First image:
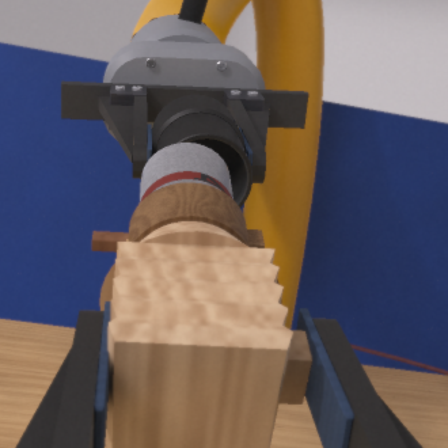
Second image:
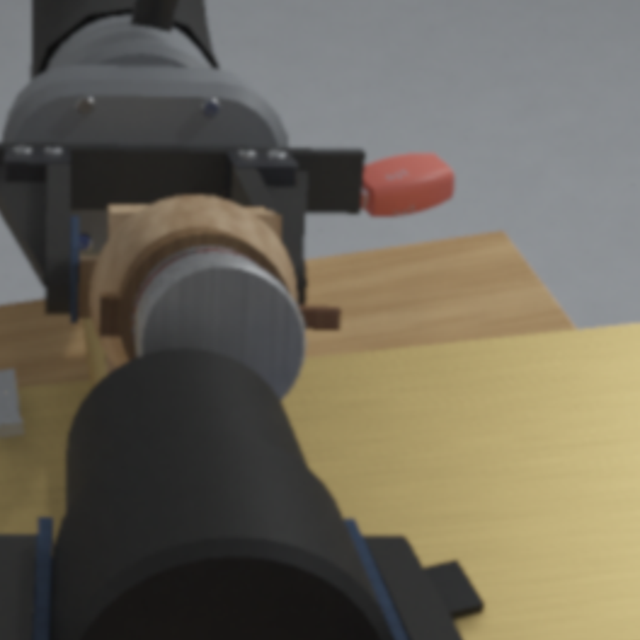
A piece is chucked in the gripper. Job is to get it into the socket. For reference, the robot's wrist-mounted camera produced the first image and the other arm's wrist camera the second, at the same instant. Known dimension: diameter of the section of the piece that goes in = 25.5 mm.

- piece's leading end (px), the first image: x=185, y=180
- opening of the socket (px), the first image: x=205, y=179
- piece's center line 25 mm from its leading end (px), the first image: x=187, y=229
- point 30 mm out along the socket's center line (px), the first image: x=213, y=214
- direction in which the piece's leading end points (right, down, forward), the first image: [0.02, -0.53, 0.85]
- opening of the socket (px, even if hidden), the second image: x=179, y=453
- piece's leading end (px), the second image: x=222, y=347
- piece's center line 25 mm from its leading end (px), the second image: x=207, y=322
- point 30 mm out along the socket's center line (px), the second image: x=163, y=369
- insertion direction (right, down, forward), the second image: [0.04, 0.34, -0.94]
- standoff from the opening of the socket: 22 mm
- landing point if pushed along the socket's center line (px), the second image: x=241, y=406
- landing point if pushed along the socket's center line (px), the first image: x=181, y=158
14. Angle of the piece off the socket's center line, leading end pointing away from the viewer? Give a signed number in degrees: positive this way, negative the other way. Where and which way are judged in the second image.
-11
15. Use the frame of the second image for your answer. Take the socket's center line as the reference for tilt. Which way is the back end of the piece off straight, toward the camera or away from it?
Away from the camera, by 11°.
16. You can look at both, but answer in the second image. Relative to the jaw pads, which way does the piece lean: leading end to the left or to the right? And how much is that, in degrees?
1 deg left
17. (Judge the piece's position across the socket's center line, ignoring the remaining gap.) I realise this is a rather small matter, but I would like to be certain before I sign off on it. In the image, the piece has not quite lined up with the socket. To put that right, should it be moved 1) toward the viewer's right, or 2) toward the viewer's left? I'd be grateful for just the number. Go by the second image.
2
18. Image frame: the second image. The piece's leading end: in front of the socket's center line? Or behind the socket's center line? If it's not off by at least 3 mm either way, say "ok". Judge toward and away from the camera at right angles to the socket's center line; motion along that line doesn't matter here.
in front
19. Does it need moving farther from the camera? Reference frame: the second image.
Yes.
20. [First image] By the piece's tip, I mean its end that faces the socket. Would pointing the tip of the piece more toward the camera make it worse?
Yes
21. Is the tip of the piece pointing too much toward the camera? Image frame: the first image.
Yes
